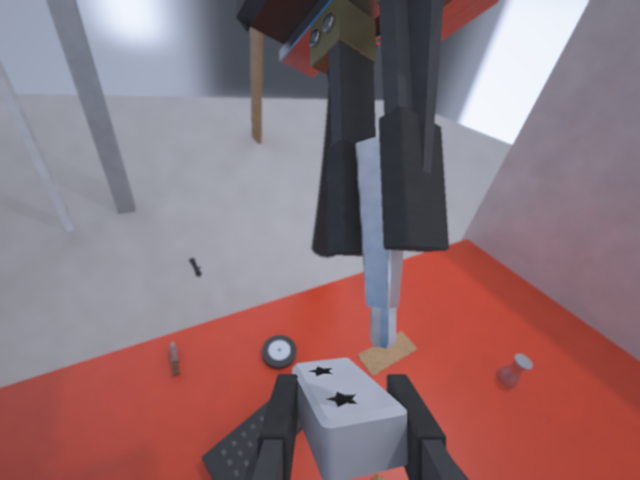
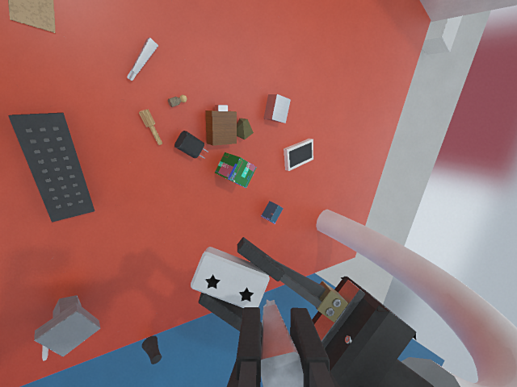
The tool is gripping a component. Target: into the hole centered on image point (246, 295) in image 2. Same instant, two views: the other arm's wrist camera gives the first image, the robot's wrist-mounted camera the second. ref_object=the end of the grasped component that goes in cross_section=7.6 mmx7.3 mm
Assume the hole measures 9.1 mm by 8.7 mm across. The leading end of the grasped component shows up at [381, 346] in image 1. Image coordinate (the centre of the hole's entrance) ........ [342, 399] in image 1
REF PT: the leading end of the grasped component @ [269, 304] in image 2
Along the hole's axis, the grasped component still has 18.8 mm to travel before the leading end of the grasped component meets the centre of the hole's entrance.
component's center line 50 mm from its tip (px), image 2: [278, 356]

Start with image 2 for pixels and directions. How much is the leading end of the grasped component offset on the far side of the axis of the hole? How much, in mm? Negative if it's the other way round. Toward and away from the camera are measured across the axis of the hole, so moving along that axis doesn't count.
-2.0

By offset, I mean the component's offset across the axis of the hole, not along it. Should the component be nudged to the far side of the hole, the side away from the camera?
Yes
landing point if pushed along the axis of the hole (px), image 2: [267, 290]
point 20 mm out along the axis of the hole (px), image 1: [341, 334]

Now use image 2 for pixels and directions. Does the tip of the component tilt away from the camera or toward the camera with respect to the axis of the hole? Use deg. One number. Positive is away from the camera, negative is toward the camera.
5

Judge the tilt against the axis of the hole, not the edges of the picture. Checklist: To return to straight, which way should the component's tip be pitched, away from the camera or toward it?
The tip should be pitched 5° toward the camera.
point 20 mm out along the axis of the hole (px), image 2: [245, 310]
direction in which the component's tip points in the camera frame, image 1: [-0.04, 0.99, -0.13]

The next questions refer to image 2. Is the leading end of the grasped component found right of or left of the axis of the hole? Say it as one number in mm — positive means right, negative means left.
14.3
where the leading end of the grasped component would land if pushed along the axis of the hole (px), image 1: [384, 414]
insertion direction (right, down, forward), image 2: [-0.04, -0.02, 1.00]
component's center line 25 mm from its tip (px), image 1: [382, 259]

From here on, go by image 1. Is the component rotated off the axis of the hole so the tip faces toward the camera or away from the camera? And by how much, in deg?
toward, 4°

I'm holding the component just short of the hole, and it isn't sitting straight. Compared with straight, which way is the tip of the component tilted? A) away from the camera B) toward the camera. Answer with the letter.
B
